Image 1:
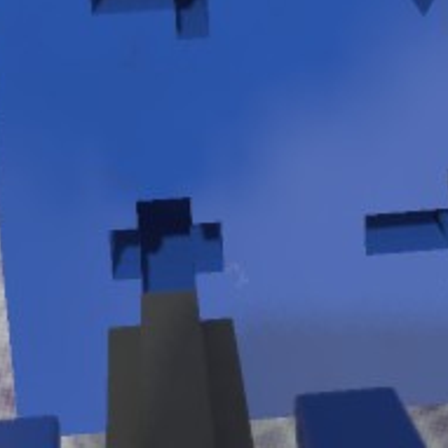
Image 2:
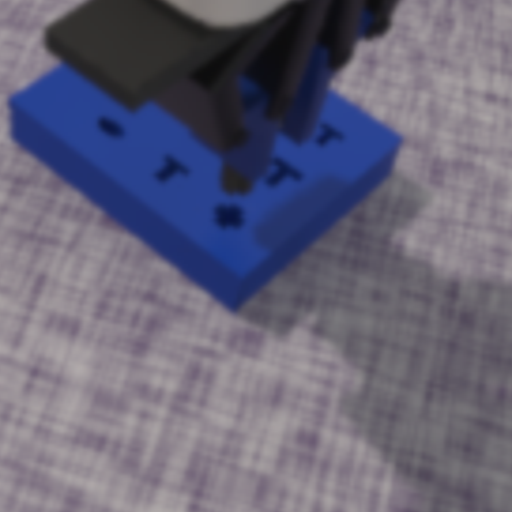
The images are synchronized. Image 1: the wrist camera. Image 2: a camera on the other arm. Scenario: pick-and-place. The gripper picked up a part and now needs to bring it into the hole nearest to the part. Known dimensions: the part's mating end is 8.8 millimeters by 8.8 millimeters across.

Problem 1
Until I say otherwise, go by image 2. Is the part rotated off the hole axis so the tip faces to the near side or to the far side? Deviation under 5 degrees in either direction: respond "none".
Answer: none
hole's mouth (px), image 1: (166, 251)
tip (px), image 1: (172, 344)
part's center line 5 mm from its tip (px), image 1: (175, 388)
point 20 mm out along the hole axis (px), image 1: (178, 407)
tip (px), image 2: (235, 185)
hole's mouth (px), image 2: (229, 216)
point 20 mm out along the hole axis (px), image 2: (239, 167)
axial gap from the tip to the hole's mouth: 13 mm
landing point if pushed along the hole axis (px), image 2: (229, 216)
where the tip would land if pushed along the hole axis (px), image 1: (165, 252)
